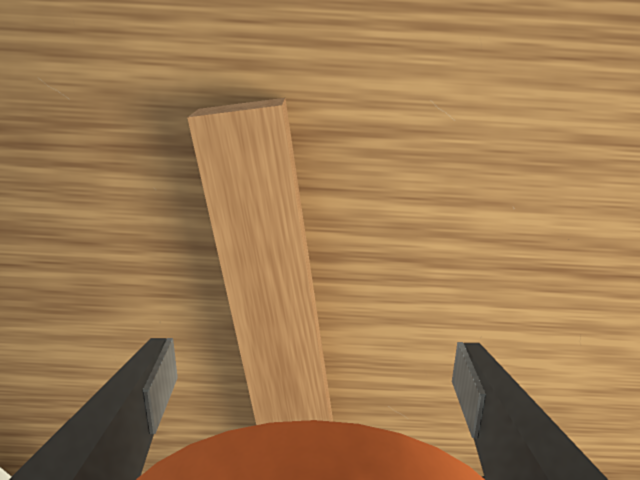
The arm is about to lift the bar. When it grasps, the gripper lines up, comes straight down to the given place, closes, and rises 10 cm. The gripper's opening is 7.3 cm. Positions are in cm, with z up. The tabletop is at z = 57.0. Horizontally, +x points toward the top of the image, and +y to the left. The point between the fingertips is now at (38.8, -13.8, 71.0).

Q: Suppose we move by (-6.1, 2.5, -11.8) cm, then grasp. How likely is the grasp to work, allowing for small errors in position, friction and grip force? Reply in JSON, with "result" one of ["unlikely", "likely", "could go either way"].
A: {"result": "could go either way"}

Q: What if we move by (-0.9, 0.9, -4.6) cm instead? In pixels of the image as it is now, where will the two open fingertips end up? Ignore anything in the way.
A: (185, 300) and (393, 303)

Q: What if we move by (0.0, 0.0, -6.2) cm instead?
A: (218, 256) and (414, 259)

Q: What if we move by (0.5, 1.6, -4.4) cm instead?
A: (161, 265) and (378, 268)

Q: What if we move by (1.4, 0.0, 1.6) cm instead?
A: (149, 349) and (477, 354)
